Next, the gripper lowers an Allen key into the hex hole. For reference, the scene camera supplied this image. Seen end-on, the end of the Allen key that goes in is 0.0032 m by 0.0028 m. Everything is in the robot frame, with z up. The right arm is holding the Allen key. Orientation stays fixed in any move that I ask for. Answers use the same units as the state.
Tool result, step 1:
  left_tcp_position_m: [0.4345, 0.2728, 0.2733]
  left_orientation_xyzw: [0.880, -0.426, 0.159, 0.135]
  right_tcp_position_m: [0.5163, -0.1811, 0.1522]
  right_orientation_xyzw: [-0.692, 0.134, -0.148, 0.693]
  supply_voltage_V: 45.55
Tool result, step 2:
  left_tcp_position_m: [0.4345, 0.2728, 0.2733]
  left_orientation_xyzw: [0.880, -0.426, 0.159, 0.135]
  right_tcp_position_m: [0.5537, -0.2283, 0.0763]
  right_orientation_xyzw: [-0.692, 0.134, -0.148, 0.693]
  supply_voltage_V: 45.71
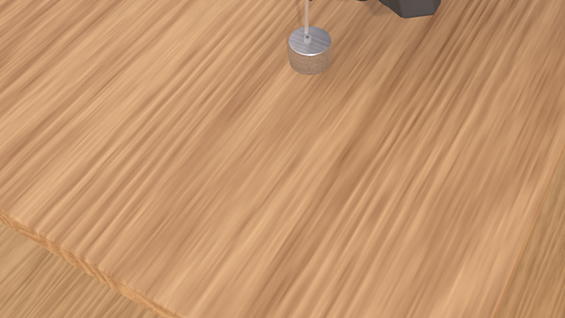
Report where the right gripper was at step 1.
[0.5163, -0.1811, 0.1522]
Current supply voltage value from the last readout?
45.71 V
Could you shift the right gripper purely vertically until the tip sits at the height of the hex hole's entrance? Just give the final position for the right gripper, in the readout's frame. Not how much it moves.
[0.5537, -0.2283, 0.0732]
